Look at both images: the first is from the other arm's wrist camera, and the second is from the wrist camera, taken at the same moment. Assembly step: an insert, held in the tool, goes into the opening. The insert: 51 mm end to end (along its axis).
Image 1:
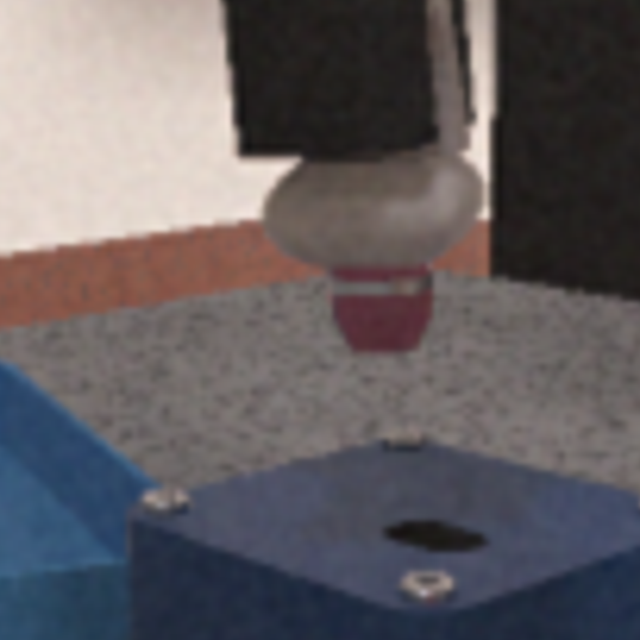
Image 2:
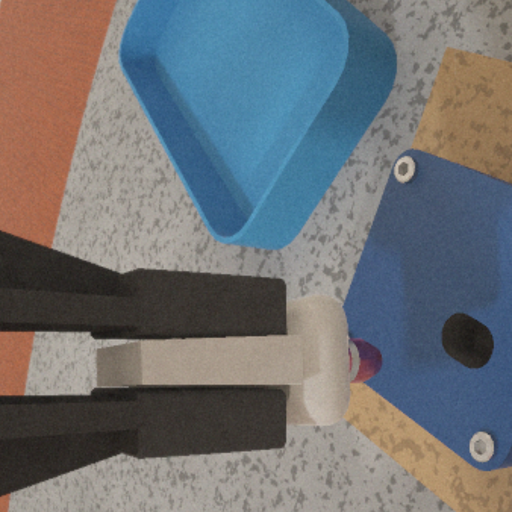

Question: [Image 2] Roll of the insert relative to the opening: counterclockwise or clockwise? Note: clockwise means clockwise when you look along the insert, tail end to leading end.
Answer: Counterclockwise
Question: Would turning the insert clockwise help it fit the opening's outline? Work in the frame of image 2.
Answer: Yes.
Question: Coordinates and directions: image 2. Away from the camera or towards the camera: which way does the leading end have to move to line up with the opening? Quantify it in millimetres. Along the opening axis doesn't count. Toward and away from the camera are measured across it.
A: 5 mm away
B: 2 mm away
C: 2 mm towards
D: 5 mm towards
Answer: D
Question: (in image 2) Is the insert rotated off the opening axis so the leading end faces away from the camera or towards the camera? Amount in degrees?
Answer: Towards, 3.1°
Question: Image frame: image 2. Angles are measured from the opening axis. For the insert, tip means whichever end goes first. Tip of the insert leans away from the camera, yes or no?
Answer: No
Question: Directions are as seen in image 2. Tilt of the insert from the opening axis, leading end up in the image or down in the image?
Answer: Up
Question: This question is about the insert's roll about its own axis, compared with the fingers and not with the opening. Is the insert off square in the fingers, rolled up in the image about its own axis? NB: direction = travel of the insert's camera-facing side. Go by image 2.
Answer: Yes
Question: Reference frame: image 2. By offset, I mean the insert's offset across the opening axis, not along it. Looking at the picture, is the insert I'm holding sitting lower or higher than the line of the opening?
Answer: lower
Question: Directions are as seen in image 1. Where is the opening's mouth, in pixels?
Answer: (435, 536)
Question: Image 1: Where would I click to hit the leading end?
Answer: (384, 349)
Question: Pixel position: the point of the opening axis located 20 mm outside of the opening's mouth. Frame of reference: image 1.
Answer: (436, 383)
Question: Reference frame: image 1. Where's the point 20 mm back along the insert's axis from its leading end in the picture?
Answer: (375, 189)
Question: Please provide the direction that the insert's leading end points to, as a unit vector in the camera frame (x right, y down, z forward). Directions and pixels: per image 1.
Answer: [0.06, 0.98, 0.16]
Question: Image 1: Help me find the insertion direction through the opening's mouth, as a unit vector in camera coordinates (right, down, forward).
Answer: [0.00, 0.99, 0.16]
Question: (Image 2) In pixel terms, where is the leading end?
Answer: (367, 361)
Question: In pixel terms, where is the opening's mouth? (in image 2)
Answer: (466, 340)
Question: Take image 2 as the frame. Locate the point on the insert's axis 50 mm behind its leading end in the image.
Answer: (124, 365)
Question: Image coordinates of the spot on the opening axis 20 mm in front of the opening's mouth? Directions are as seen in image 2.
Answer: (405, 336)
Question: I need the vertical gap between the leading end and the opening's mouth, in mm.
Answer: 25 mm
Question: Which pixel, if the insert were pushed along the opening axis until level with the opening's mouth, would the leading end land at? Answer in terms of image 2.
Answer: (446, 362)
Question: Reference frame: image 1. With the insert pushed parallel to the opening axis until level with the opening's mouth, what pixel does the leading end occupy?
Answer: (384, 543)
